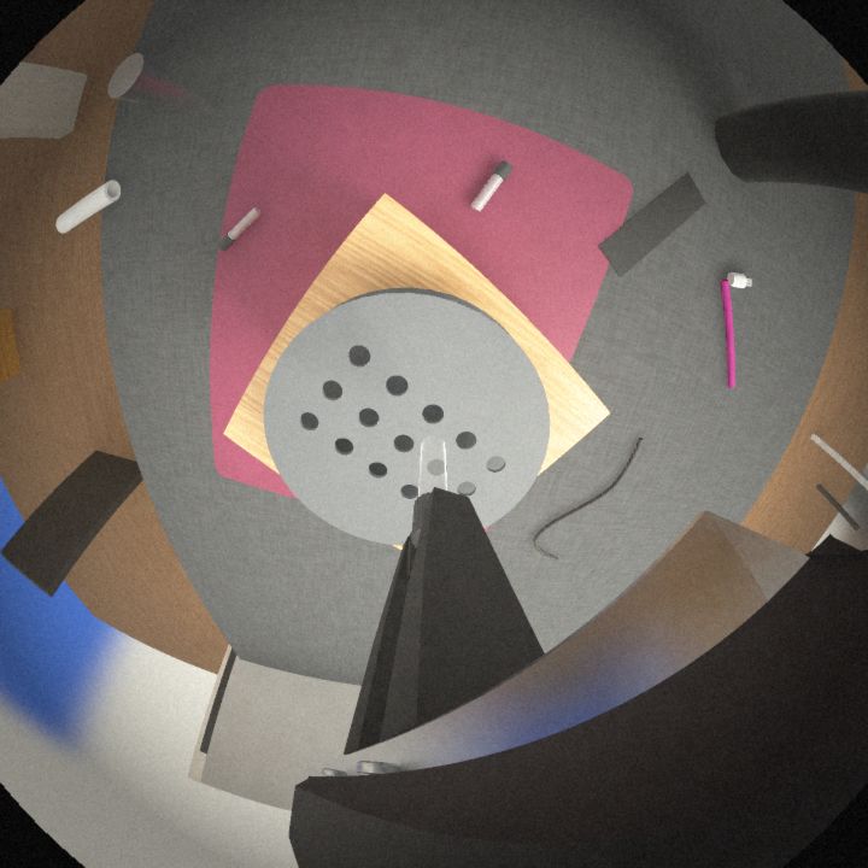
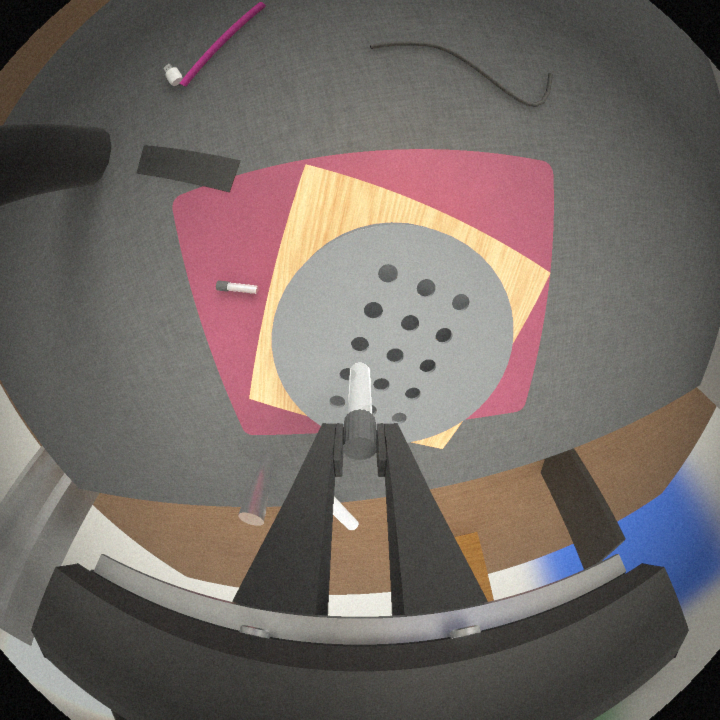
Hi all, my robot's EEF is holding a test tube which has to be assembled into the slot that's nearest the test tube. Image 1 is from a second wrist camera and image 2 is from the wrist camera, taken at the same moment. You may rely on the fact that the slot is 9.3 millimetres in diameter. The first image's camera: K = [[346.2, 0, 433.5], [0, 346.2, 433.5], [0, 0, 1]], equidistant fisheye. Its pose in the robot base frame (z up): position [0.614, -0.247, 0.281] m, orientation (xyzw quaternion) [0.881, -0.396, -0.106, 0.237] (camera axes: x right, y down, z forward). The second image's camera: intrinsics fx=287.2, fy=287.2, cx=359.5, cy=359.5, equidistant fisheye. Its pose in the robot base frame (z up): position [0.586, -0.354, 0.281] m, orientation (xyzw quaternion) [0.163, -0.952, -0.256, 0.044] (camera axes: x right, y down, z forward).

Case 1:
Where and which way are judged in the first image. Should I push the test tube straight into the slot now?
Yes. It's lined up and straight, so slide it straight in.
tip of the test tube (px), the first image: [433, 445]
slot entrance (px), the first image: [432, 414]
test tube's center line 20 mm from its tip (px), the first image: [432, 478]
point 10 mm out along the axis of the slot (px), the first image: [432, 425]
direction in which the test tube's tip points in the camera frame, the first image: [0.00, -0.50, 0.87]
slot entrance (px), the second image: [359, 344]
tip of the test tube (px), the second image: [359, 370]
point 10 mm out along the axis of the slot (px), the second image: [359, 354]
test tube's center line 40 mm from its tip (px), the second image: [359, 435]
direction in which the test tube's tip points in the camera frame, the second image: [0.00, -0.50, 0.87]
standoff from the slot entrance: 24 mm
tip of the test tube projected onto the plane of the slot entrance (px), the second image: [359, 344]
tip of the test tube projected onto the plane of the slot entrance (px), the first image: [433, 414]

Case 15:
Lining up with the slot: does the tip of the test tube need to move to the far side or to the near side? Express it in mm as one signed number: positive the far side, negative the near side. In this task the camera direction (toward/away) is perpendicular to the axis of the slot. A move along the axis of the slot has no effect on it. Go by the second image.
0
